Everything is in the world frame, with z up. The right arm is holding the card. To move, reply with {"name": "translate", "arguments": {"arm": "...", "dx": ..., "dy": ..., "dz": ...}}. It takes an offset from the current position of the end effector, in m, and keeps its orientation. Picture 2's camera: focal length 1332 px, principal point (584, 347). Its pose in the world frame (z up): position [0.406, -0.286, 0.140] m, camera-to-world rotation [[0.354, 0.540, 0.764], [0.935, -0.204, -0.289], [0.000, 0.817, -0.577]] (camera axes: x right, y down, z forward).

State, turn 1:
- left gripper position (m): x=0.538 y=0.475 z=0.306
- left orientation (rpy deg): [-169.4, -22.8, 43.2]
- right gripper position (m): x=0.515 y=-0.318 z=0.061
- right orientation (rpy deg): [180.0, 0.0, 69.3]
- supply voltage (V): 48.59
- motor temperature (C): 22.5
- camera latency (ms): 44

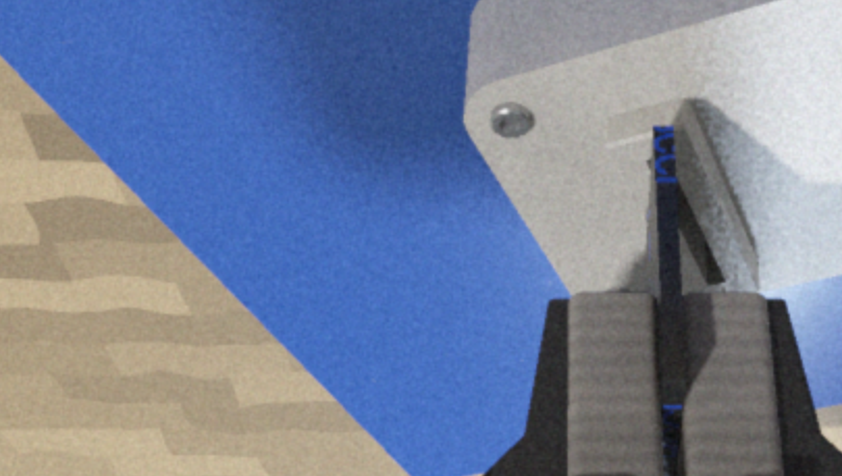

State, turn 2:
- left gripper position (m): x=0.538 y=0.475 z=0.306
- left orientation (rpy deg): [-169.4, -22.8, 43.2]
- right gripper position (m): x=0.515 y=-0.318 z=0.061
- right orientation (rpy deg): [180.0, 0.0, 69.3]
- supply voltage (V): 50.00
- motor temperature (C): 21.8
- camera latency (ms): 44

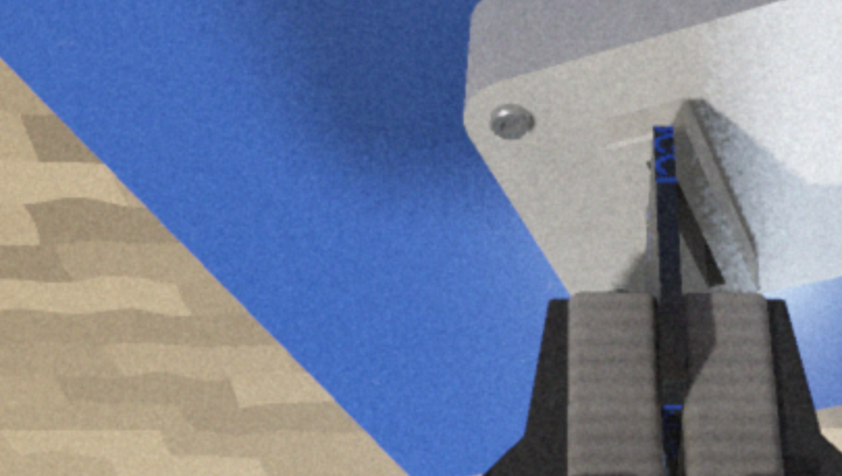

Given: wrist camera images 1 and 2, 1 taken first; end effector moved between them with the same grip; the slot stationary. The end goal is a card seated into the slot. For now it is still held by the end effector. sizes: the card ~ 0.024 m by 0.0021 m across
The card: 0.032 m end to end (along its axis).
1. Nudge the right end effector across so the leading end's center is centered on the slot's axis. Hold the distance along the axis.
{"name": "translate", "arguments": {"arm": "right", "dx": 0.009, "dy": 0.001, "dz": 0.000}}

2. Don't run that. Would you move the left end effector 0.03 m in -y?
{"name": "translate", "arguments": {"arm": "left", "dx": 0.000, "dy": -0.030, "dz": 0.000}}
